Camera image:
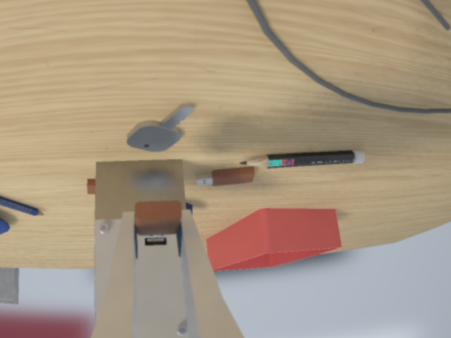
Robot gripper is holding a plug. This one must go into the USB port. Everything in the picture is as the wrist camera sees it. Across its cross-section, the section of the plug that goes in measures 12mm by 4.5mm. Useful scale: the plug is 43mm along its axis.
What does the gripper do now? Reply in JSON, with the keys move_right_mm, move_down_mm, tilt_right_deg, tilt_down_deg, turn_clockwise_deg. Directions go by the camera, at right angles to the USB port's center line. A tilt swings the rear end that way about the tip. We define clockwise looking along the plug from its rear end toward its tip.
{"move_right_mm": 0.0, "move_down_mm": 0.0, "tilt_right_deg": 0, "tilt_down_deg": 0, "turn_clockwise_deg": 0}
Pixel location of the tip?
(156, 233)
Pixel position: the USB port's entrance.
(155, 241)
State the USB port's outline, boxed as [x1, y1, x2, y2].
[144, 236, 166, 245]
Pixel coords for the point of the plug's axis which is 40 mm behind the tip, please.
(158, 211)
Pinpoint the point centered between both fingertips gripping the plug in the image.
(156, 221)
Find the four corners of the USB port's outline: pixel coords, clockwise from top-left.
(144, 237), (166, 236), (166, 244), (144, 245)
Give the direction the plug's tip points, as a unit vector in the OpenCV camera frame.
[0.00, 0.35, 0.94]
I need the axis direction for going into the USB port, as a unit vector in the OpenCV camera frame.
[-0.01, 0.35, 0.94]
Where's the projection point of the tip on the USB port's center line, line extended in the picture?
(156, 233)
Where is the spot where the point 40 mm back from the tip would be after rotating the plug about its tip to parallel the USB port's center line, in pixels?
(158, 211)
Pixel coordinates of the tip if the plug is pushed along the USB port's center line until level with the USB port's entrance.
(155, 241)
